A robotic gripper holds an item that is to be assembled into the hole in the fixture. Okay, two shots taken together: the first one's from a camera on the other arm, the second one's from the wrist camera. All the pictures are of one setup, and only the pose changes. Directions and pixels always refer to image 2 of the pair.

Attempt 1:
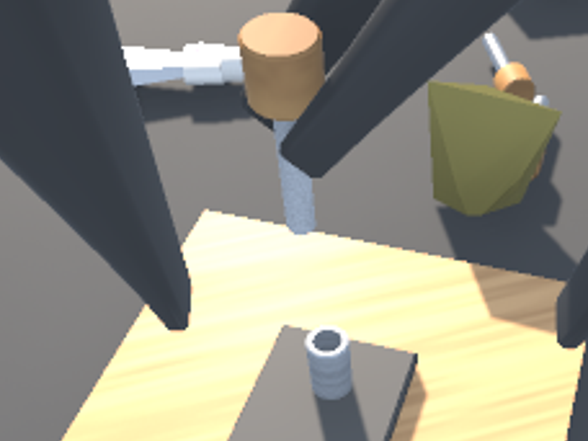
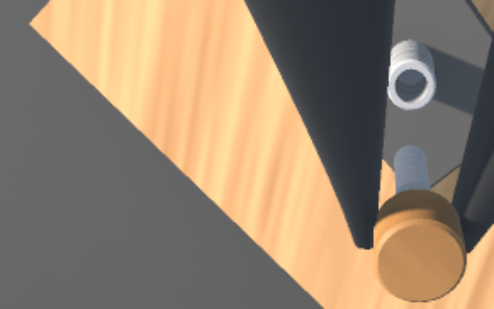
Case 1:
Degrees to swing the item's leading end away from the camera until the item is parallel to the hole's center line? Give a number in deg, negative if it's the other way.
0
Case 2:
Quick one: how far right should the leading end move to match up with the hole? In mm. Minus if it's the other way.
0.7
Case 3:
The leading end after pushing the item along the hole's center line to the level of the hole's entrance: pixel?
(407, 98)

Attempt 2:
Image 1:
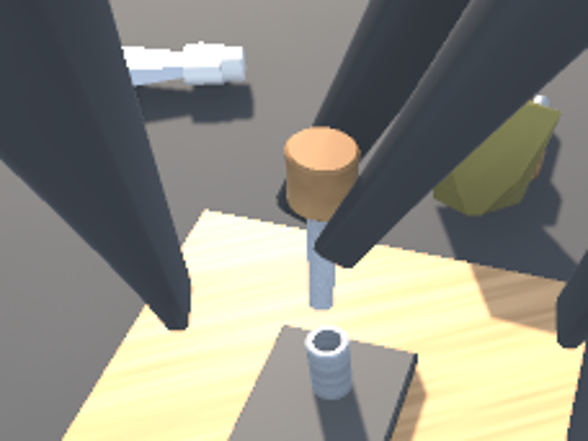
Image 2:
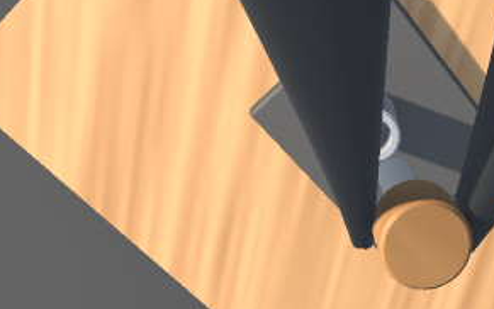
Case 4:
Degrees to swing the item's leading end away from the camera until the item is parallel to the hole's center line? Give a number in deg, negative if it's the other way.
-3
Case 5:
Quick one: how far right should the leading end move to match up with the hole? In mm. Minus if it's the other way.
-1.9
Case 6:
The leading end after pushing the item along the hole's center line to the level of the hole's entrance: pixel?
(387, 145)

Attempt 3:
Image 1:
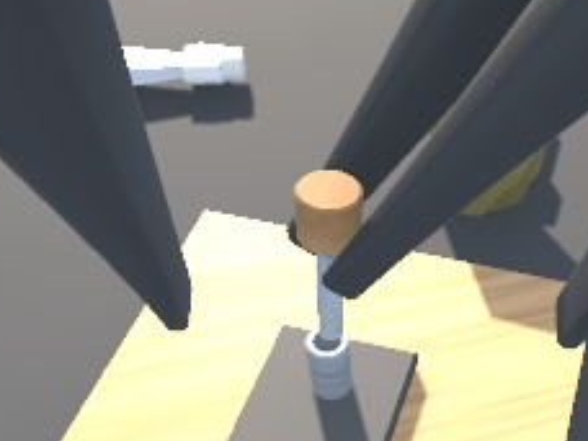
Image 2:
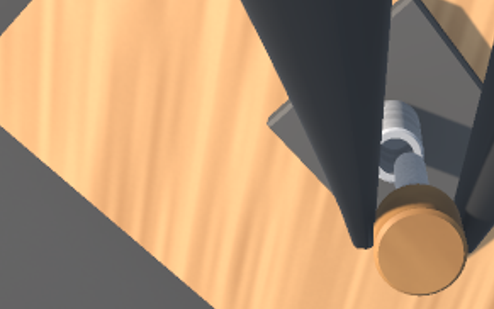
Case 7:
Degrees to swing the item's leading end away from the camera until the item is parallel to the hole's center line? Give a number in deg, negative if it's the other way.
-4
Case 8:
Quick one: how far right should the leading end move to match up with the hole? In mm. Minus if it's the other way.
-2.0
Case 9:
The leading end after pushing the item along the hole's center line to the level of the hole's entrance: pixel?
(408, 156)

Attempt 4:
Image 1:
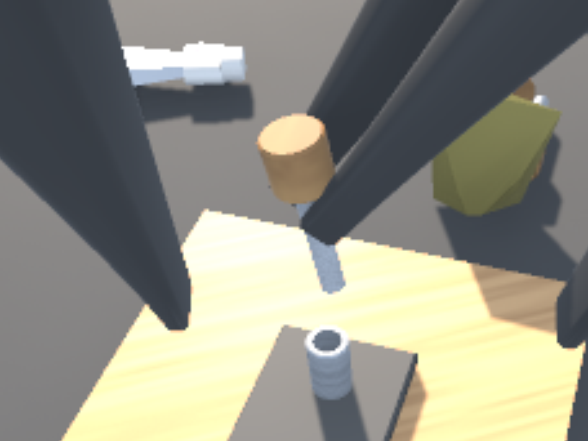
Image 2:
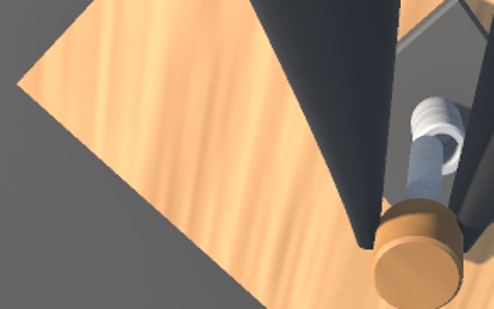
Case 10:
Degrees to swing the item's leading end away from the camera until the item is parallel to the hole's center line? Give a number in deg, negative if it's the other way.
5
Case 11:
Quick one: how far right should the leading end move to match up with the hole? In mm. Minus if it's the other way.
2.2
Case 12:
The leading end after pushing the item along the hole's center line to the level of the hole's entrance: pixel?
(423, 125)

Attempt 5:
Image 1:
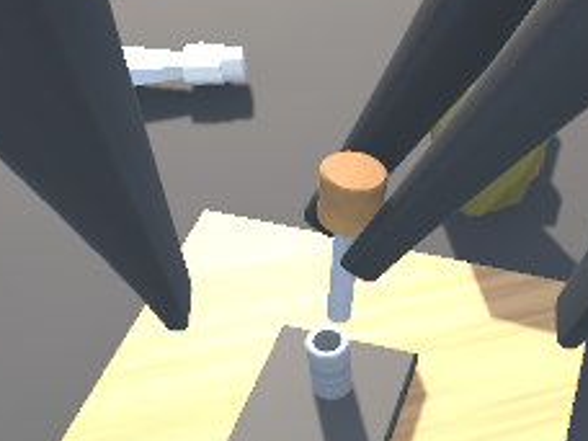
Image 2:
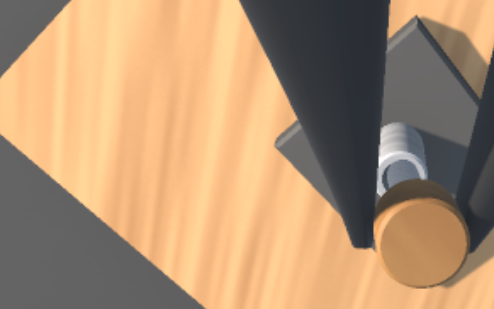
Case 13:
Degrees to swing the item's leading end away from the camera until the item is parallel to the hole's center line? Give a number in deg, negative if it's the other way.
-8
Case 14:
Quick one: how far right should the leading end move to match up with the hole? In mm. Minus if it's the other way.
-0.4
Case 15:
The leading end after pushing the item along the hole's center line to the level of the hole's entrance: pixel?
(401, 161)
